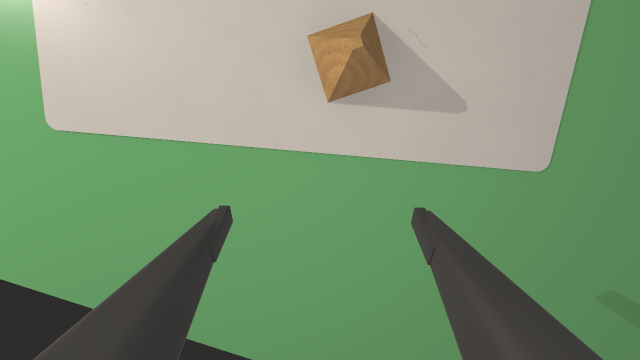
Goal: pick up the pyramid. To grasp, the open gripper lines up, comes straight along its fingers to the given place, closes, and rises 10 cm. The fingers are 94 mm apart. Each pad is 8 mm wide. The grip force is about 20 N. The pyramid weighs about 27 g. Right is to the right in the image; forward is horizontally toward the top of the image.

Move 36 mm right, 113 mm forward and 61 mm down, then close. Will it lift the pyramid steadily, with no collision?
No

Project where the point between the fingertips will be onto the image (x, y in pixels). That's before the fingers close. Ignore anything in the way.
(376, 19)

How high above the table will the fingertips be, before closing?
27 mm

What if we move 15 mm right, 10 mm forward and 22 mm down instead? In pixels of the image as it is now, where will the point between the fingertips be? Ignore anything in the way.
(346, 187)

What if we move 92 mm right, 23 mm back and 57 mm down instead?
(447, 219)

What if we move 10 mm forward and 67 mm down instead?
(322, 173)

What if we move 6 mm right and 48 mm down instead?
(330, 191)
